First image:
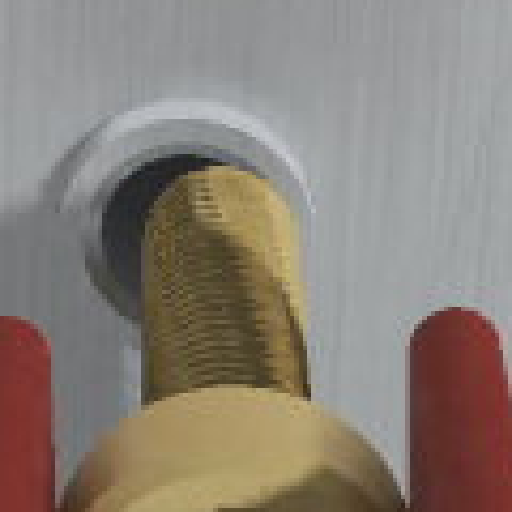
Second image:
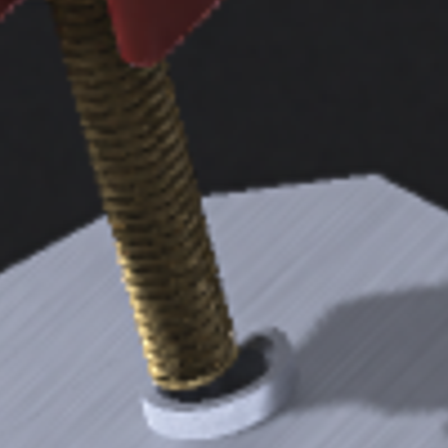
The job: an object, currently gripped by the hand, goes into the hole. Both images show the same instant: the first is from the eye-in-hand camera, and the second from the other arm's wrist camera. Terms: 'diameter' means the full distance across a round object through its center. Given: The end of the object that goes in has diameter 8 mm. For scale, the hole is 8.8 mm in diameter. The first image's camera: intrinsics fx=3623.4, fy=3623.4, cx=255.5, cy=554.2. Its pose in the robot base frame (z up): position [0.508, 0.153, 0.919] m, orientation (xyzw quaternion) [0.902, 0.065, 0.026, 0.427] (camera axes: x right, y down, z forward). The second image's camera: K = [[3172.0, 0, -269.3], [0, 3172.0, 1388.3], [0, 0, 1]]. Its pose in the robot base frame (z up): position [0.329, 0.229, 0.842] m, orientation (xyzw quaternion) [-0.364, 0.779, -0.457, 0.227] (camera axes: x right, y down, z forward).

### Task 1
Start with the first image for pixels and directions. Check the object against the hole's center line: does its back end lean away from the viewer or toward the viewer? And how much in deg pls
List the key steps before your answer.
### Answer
Tip at (219, 236)
30 mm back along its center line: (229, 476)
If it were straight, that would be at (222, 483)
The difference has a component of 7.4 px toward the viewer
At about 20.57 px/mm, that's 7.4 / 20.57 = 0.4 mm
Its back end leans asin(0.4 / 30) = 1° that way, so its tip points away from the viewer
=> Toward, 1°

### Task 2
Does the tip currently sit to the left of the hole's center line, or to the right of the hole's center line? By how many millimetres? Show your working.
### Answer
Tip at (219, 236), hole at (185, 240)
Gap along the axis ≈ 0.2 mm
Pushed straight in, it lands at (219, 234)
Its miss has a component of 33.7 px to the right
Scale that way ≈ 19.4 px/mm
Offset = 33.7 / 19.4 = 1.7 mm
=> Right, 1.7 mm

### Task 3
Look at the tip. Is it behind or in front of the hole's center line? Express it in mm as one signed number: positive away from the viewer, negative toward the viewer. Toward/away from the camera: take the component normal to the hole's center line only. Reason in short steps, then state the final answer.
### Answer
The first image: tip at (219, 236), hole at (185, 240)
The second image: tip at (195, 364), hole at (214, 366)
Let g be the gap along the axis, d the offset away from the first image's camera, and s the offset to the right in the first image
s ≈ 1.7 mm
In the first image it looks -0.3 mm out along the axis: 0.36 g + 0.93 d - 0.01 s = -0.3
In the second image it looks 0.6 mm out along the axis: 0.87 g + 0.37 d + 0.32 s = 0.6
Solving: g = 0.2 mm, d = -0.4 mm
=> -0.4
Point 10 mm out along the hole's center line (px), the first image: (184, 315)
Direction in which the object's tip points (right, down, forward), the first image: [-0.02, -0.43, 0.90]
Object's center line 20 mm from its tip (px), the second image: (139, 152)
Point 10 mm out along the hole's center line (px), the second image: (189, 262)
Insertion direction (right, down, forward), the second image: [0.32, 0.66, 0.69]
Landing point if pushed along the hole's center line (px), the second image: (195, 366)
